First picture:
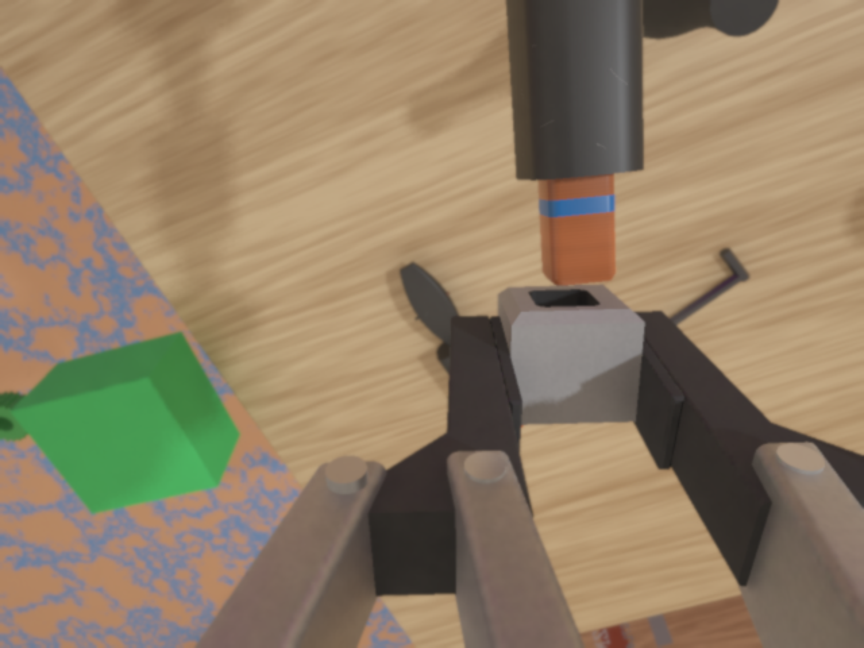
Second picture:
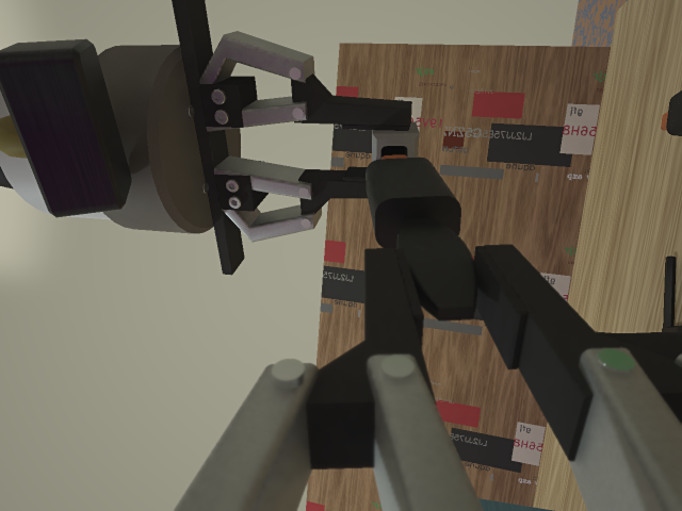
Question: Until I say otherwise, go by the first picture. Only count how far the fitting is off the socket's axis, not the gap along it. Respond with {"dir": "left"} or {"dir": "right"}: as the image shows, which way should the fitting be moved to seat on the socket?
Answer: {"dir": "left"}
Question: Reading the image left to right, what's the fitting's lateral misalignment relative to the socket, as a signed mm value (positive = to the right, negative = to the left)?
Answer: +2.2 mm
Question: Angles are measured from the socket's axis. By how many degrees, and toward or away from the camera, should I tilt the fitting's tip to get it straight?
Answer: 3.1 degrees, away from the camera.
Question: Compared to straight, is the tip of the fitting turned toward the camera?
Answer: Yes
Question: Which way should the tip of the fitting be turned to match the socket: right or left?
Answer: Left
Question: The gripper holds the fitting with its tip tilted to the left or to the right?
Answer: The tip is tilted to the right.
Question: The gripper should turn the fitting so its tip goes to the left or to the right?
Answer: So the tip goes to the left.
